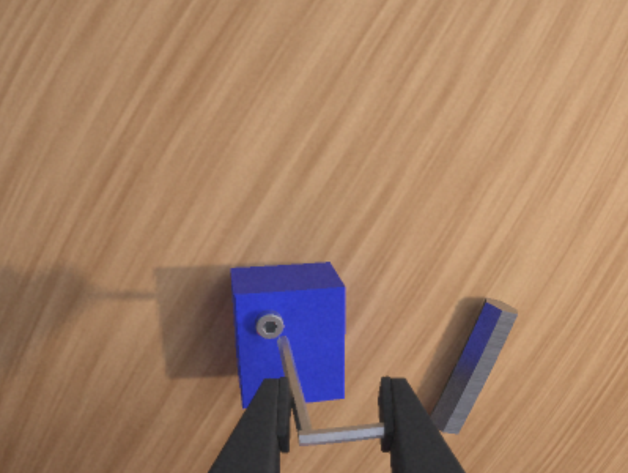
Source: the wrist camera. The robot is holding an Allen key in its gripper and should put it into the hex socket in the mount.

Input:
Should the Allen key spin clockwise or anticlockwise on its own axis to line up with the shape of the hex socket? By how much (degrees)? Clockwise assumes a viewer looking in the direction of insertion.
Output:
Can't tell exactly from this view: probably between 17.0° clockwise and 19.0° anticlockwise. I'd look again from closer, or from another side.
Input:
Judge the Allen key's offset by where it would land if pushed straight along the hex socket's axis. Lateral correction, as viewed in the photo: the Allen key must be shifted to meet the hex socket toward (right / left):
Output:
Left
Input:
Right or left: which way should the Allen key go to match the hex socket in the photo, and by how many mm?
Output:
Left, 2.6 mm
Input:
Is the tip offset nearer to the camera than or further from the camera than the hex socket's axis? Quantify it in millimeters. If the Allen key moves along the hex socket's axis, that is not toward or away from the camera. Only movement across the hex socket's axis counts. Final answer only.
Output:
1.2 mm further
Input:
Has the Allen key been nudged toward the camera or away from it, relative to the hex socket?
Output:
Away from it
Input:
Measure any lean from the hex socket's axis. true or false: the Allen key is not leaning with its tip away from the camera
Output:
false
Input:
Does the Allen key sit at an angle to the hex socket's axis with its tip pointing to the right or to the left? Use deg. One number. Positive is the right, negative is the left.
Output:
1.5
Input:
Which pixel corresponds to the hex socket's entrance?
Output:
(270, 327)
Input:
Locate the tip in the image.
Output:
(282, 340)
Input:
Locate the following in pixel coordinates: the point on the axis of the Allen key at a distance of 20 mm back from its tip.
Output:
(291, 375)
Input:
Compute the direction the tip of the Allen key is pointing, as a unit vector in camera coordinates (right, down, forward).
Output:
[-0.20, -0.12, 0.97]
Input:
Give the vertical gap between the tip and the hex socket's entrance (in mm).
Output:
7.4
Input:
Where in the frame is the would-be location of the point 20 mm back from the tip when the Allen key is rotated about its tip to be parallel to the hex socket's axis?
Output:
(293, 377)
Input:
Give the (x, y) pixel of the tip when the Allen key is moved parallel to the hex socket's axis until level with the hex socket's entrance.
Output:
(279, 328)
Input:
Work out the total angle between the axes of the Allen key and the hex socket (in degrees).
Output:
2.5
